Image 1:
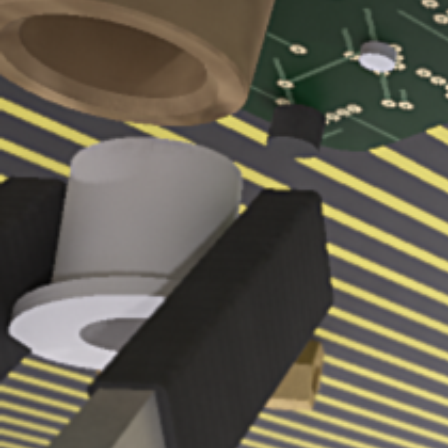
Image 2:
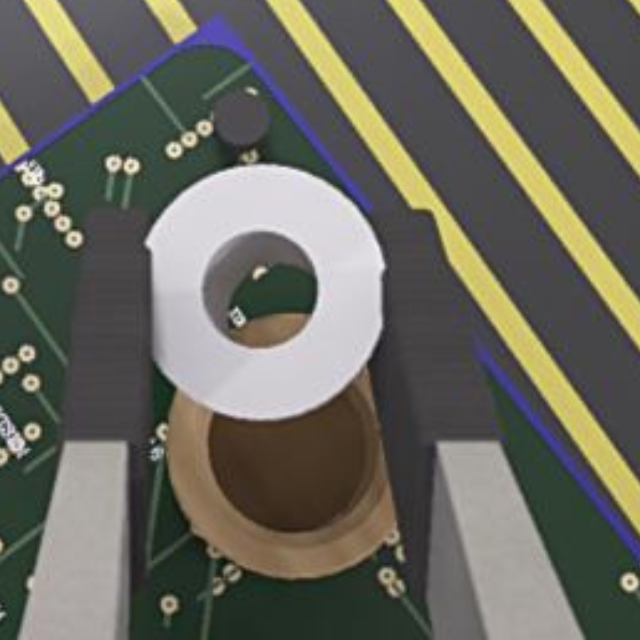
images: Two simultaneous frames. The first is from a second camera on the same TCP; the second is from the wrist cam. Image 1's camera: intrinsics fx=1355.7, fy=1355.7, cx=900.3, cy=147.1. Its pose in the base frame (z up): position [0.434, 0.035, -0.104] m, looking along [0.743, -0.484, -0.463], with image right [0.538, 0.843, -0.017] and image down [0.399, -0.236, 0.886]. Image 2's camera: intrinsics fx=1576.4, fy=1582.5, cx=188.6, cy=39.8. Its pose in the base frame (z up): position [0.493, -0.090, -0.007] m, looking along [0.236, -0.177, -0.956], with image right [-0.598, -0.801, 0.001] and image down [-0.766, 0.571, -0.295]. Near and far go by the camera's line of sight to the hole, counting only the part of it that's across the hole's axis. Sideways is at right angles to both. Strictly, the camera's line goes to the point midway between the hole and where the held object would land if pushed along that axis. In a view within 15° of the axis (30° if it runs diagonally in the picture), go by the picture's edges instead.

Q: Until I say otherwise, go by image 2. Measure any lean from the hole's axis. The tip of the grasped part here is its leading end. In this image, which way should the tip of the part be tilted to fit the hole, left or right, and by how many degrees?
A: Left, 9 degrees
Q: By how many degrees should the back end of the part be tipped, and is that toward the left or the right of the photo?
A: 9°, toward the right.
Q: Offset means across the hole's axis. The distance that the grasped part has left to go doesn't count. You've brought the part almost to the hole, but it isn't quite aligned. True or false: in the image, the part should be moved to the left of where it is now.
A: False
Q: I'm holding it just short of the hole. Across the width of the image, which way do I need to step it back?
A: To the right.
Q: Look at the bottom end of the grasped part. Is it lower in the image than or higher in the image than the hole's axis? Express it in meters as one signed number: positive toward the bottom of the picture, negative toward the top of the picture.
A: -0.0124
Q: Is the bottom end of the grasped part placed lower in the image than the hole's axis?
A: No
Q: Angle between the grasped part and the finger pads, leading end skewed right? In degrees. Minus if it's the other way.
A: 9
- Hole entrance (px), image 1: (111, 68)
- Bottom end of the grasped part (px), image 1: (158, 173)
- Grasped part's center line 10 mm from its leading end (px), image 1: (148, 254)
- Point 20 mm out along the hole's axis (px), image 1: (54, 239)
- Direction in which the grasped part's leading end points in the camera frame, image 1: [-0.13, -0.88, 0.45]
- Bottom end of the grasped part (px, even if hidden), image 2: (279, 315)
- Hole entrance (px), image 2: (294, 442)
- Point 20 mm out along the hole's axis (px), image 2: (308, 431)
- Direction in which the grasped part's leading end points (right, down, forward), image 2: [0.15, 0.29, 0.95]
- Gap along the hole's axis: 0.0064 m
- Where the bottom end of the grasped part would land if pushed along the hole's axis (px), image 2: (276, 323)
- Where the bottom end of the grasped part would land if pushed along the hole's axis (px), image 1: (173, 123)
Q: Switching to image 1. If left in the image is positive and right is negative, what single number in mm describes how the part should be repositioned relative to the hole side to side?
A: +7.5 mm
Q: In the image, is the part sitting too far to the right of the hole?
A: Yes
